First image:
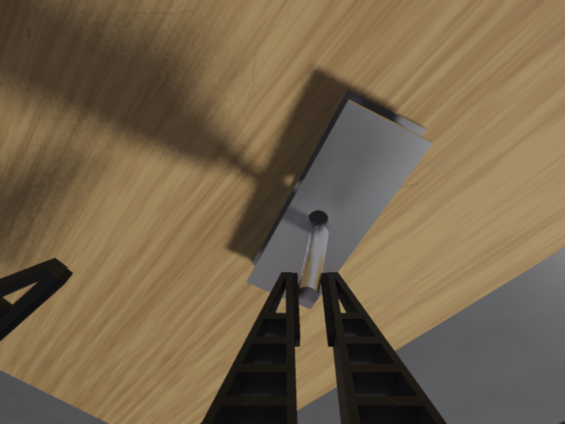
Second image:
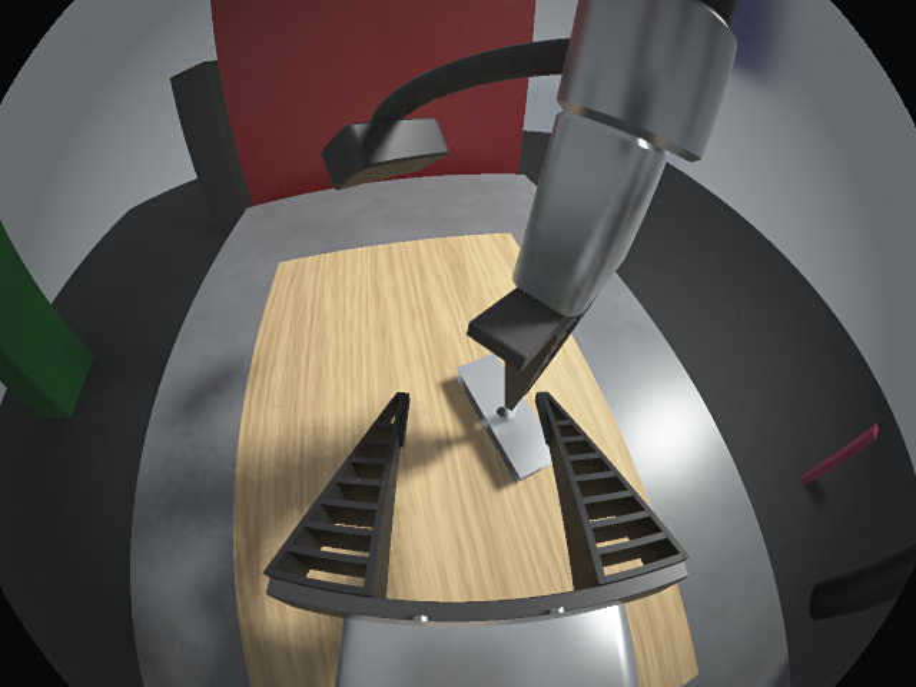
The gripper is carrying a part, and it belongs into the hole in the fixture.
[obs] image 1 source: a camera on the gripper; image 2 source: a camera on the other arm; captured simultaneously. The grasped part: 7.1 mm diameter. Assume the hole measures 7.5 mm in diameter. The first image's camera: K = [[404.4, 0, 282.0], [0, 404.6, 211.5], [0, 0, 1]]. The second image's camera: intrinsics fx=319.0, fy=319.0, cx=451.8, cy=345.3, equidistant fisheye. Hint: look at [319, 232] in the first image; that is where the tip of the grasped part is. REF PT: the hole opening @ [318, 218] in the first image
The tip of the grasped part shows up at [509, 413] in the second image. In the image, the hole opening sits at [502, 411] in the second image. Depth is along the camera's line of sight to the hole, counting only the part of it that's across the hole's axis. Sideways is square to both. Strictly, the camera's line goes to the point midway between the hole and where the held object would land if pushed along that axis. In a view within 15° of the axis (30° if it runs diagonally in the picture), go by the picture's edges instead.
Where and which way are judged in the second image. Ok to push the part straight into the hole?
No. Tilt the part's tail end 3 deg to the far side, pivoting on its tip. Move the part 5 mm left and 1 mm to the far side. Then slide it straight in.
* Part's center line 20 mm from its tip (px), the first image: [313, 265]
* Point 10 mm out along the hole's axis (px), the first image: [316, 233]
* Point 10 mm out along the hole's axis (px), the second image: [504, 404]
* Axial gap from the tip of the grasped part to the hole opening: 2 mm
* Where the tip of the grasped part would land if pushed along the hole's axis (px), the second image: [509, 415]
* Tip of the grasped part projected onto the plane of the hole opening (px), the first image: [319, 229]
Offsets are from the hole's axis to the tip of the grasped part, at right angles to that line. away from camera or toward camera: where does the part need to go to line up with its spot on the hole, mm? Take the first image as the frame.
toward camera, 5 mm
